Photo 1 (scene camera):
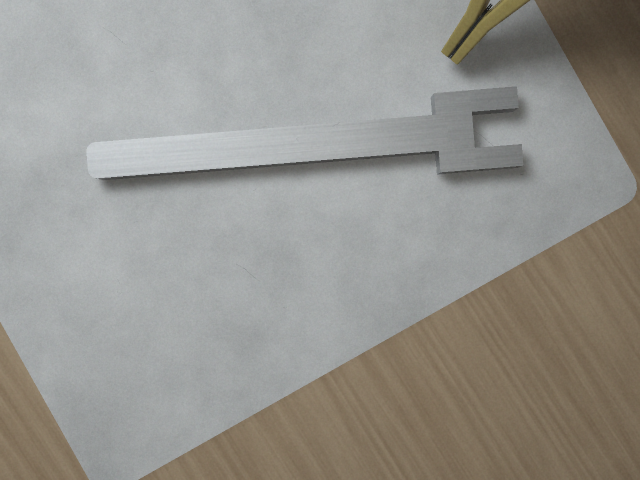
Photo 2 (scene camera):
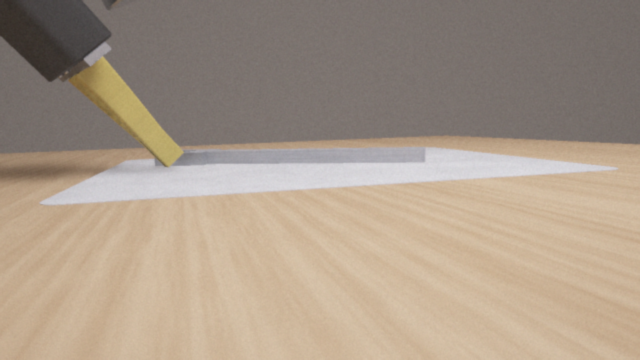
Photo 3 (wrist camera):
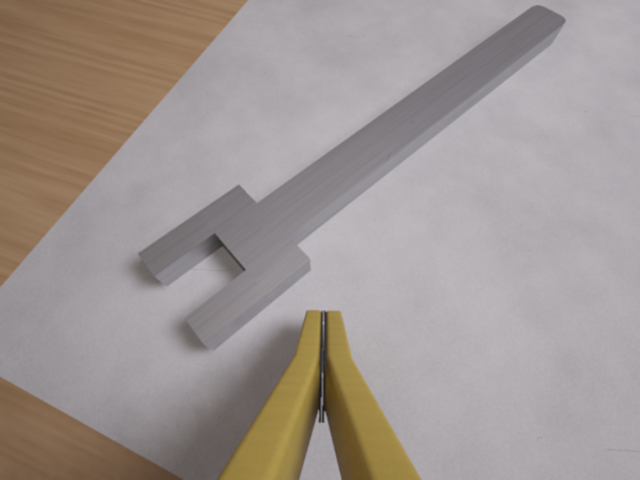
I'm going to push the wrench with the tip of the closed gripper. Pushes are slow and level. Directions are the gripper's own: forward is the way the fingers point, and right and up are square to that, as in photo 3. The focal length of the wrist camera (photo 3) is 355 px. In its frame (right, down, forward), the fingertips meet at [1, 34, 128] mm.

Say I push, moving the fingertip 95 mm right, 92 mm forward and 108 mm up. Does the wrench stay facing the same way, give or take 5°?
Yes

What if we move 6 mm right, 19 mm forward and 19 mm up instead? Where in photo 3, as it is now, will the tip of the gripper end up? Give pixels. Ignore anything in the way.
[339, 268]
